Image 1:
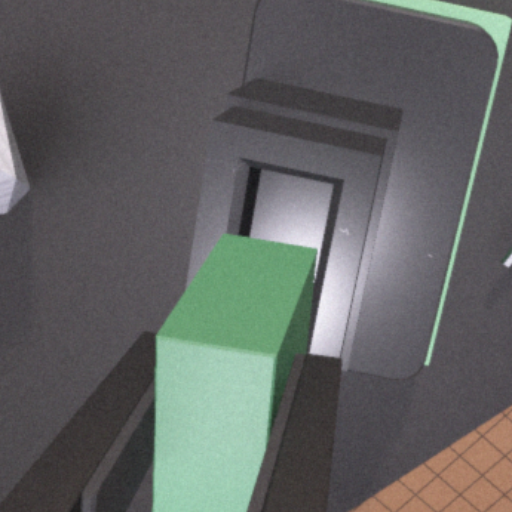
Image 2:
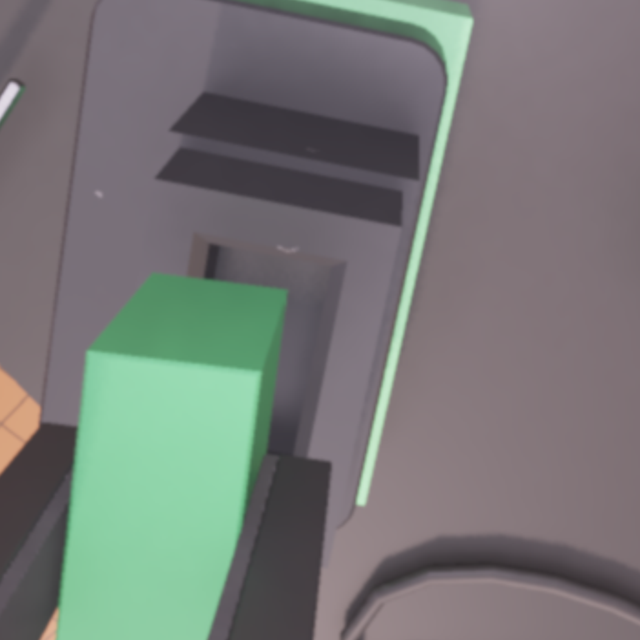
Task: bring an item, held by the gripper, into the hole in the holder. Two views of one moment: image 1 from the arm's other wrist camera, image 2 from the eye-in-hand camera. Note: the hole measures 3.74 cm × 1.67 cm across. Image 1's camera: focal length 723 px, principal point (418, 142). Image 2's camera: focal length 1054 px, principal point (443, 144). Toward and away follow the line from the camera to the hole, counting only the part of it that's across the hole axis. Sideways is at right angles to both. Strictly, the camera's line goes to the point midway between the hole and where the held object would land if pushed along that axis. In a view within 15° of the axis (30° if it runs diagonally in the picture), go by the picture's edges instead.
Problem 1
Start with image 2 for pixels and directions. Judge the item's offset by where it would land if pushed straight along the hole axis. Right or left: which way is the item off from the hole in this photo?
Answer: It's off to the left.
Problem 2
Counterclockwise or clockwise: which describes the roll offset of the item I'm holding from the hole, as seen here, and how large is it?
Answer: Counterclockwise, 3°.
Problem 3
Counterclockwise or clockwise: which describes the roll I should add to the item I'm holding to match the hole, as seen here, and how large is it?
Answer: Clockwise, 3°.
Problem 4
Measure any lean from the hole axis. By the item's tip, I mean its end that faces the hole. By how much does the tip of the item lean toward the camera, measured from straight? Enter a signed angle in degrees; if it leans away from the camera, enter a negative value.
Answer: -8°
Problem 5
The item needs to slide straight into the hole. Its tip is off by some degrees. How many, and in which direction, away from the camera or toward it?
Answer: 8 degrees, away from the camera.
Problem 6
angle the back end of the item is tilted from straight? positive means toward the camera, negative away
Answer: +8°
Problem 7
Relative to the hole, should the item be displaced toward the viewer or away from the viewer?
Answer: Away from the viewer
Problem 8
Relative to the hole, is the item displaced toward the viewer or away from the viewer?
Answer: Toward the viewer
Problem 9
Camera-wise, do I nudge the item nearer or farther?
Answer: farther
